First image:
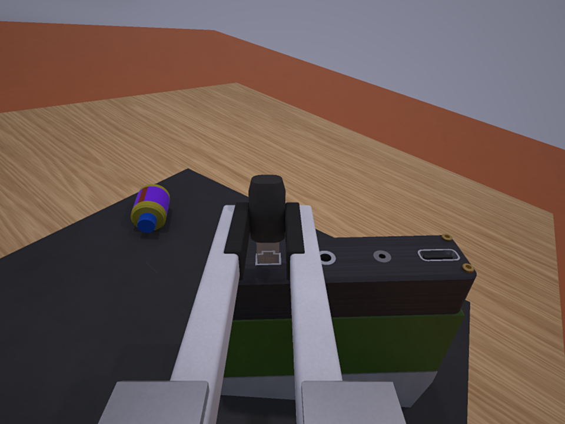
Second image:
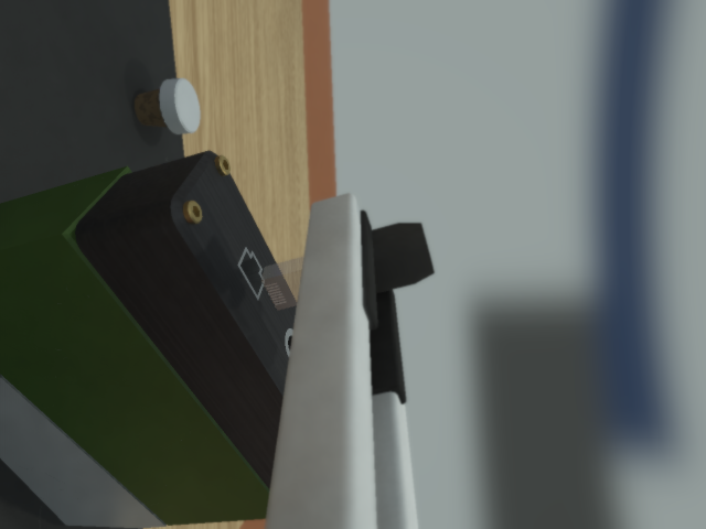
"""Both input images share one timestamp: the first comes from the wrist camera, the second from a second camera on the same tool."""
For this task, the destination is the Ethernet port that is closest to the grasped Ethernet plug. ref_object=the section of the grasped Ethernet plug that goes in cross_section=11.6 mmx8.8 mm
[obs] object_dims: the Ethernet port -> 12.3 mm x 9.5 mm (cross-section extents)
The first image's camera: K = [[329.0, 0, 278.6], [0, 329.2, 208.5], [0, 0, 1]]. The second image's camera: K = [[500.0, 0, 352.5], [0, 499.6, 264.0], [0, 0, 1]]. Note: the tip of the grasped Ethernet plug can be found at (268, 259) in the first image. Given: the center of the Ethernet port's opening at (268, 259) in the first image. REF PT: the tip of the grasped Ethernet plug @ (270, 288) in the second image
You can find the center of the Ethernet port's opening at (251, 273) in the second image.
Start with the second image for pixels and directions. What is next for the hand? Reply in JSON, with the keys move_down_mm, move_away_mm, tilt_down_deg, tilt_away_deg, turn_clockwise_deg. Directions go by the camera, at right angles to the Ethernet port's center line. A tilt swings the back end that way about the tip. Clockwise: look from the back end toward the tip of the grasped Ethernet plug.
{"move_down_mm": -5.6, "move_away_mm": 7.5, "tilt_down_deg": 3, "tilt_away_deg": -5, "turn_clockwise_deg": -2}

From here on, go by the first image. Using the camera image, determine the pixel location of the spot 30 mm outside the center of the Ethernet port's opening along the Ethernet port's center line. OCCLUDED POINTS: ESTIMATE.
(266, 216)

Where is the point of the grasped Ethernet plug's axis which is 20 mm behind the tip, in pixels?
(267, 228)

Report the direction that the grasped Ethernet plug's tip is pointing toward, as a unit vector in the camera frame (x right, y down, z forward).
[0.00, 0.88, 0.48]

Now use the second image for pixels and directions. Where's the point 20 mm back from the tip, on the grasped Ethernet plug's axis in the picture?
(335, 272)

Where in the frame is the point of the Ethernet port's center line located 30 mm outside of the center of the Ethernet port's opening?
(342, 254)

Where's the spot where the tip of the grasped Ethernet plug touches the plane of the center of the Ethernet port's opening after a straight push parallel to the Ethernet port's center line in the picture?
(244, 294)

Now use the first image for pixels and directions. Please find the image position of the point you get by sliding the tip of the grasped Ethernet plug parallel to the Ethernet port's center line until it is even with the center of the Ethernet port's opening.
(268, 270)
